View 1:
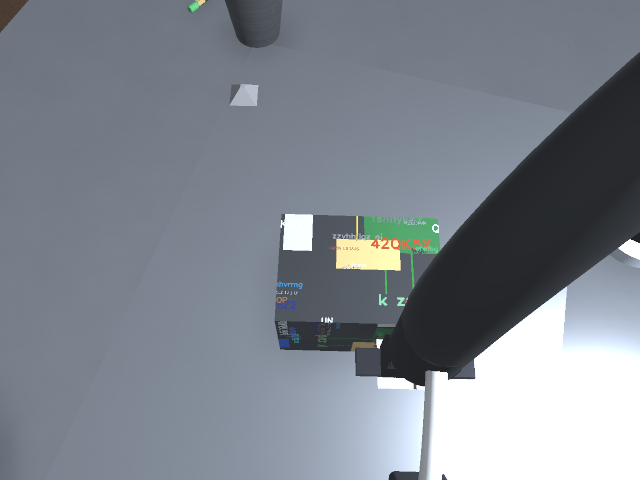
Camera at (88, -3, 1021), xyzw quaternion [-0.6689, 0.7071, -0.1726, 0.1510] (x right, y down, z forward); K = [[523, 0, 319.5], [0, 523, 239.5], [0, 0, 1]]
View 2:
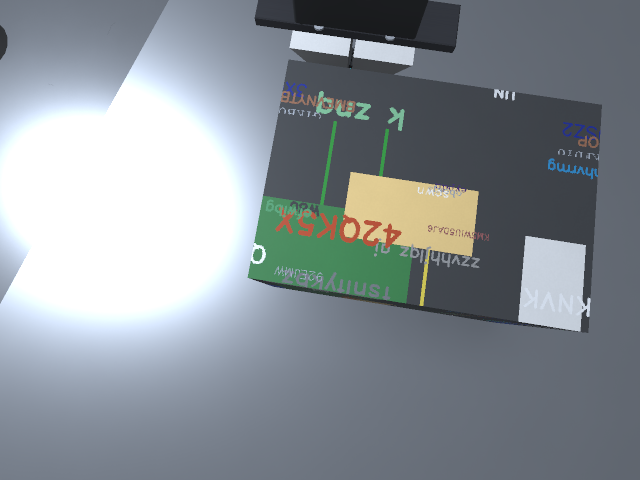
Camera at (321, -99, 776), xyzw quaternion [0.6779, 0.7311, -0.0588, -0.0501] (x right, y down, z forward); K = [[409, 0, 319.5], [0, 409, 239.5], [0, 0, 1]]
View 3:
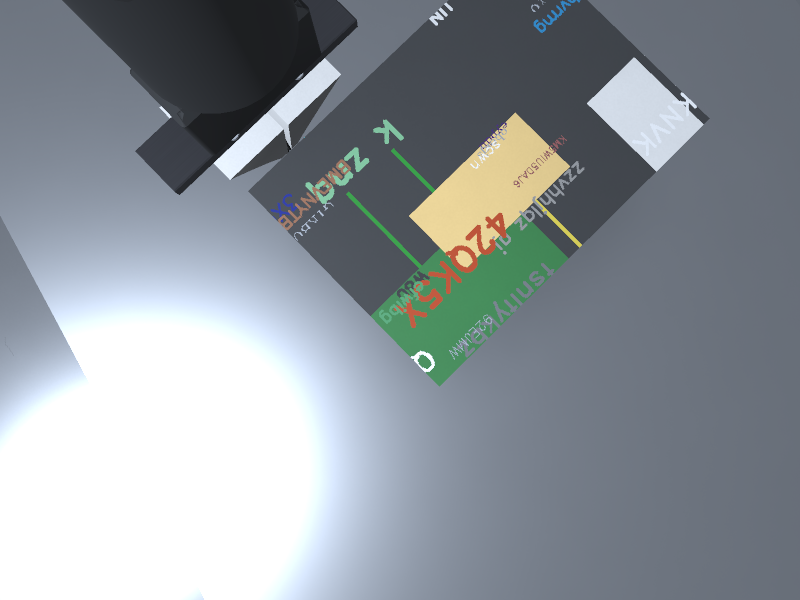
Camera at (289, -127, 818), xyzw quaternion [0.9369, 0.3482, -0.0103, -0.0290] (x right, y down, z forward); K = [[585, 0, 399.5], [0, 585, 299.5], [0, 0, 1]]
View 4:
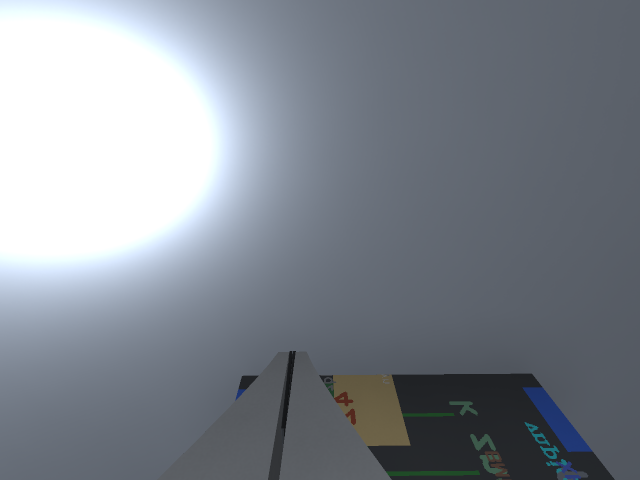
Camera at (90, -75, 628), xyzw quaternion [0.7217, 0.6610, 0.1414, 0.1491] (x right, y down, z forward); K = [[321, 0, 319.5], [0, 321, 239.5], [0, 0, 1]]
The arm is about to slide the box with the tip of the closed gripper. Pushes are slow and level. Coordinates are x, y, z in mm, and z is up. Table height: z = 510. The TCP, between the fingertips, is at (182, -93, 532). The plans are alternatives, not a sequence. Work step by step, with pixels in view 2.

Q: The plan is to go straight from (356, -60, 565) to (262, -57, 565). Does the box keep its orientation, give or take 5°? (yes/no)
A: Center of mass: (408, 212)
Path: (397, 382) to (410, 198)
Looking along the push, its line passes 1 mm left of the center of mass.
That leaves almost no lever to turn it.
Answer: yes

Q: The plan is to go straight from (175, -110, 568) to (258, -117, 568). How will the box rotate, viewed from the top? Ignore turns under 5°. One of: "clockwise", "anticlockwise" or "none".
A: Center of mass: (408, 212)
Path: (322, 37) to (297, 181)
Looking along the push, its line passes 61 mm right of the center of mass.
Pushing on the right turns it counterclockwise.
Answer: anticlockwise
